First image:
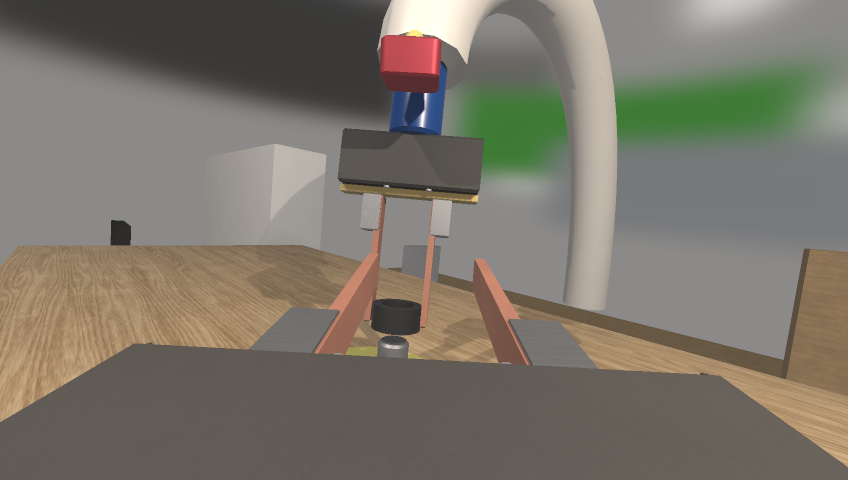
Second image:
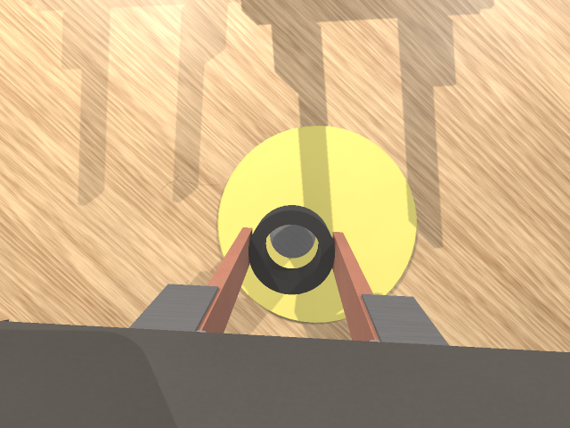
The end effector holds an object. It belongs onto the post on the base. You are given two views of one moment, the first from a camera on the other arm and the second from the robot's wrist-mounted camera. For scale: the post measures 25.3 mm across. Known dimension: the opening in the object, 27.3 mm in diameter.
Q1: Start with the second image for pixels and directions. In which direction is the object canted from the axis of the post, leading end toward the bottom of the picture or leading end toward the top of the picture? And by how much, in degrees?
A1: 4° up
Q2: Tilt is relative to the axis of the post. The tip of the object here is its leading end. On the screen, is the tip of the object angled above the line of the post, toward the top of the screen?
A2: Yes
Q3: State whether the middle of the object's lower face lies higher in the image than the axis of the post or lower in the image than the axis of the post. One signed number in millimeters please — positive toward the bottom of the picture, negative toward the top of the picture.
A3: 2.1
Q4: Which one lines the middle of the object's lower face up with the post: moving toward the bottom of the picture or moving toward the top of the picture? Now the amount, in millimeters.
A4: 2.1 mm up
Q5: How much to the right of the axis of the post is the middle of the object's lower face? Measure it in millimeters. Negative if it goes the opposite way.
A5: -0.2
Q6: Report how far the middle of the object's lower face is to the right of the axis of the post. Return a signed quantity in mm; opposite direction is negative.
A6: -0.2
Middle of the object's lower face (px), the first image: (395,327)
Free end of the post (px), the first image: (393,340)
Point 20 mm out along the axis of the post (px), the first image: (396,316)
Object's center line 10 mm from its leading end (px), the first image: (396,315)
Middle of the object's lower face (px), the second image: (292,243)
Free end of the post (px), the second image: (292,236)
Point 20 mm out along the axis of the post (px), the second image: (292,242)
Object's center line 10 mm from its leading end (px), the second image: (291,248)
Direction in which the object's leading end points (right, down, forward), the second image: [0.03, -0.15, 0.99]
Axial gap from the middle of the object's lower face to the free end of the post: 9.8 mm
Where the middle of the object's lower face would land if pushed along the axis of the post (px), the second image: (292,240)
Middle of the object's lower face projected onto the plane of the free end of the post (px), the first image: (394,339)
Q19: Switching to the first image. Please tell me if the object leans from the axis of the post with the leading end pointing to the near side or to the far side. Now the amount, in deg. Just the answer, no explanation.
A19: 3° to the near side
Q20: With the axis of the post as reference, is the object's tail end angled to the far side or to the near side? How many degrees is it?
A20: 3° to the far side
